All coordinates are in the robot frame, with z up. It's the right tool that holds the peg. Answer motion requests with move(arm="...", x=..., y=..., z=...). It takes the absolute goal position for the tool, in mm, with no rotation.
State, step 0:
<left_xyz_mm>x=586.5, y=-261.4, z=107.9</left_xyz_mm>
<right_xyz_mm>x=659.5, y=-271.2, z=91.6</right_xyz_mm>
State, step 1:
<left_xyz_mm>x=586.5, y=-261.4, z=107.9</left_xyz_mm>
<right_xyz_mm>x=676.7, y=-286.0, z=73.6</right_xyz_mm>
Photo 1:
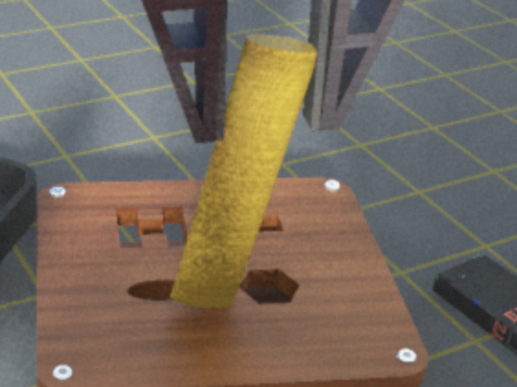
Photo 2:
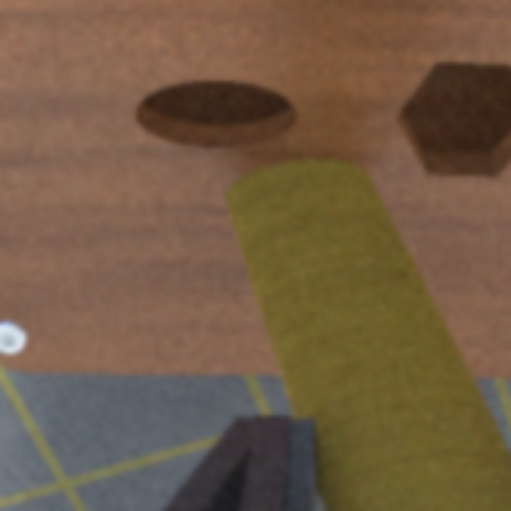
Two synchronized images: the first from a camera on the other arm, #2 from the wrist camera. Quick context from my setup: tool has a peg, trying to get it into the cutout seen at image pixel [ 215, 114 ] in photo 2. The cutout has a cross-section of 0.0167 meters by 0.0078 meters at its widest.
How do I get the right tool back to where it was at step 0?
move(arm="right", x=659.5, y=-271.2, z=91.6)
